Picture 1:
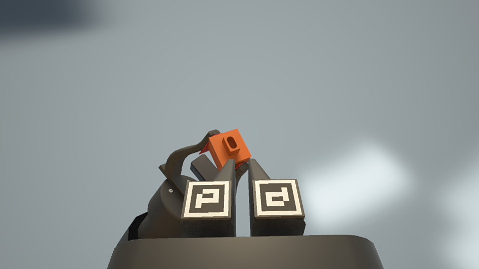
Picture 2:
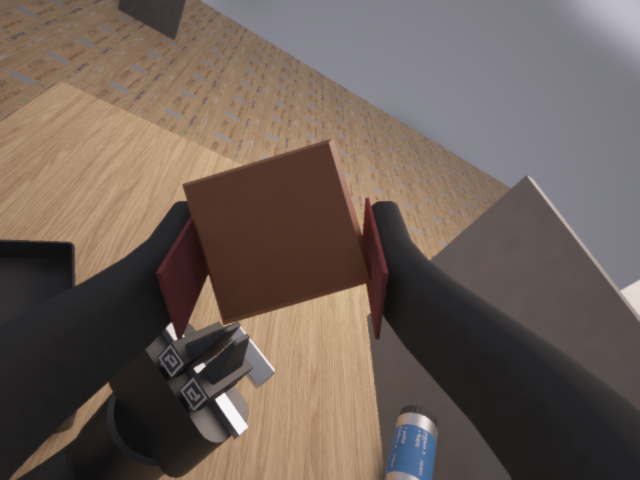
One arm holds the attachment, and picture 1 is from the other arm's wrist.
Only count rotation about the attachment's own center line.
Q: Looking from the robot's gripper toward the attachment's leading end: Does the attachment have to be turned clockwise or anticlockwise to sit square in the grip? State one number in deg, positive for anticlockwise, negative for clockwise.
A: -16
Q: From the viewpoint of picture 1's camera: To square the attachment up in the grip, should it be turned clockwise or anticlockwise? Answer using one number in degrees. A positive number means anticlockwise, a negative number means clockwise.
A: 16
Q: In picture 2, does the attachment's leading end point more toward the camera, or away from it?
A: Away
